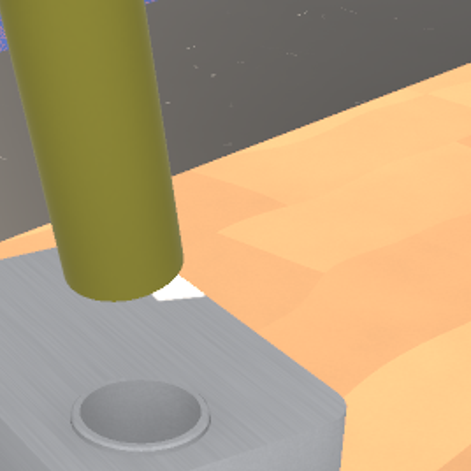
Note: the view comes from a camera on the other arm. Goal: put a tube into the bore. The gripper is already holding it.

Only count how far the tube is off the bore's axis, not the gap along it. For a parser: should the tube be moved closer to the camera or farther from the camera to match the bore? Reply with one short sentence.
It should be moved closer to the camera.

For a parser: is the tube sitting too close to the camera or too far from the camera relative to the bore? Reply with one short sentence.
It is too far from the camera.

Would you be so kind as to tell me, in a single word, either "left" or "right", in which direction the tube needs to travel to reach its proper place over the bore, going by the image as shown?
right

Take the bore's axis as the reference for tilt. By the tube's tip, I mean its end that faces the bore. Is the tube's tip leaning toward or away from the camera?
It's leaning away from the camera.

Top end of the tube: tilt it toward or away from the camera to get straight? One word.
away

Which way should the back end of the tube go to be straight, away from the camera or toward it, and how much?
Away from the camera, 11 degrees.

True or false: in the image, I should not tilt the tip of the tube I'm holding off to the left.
False

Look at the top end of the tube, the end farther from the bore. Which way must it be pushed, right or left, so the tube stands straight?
Right

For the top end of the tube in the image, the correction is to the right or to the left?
right
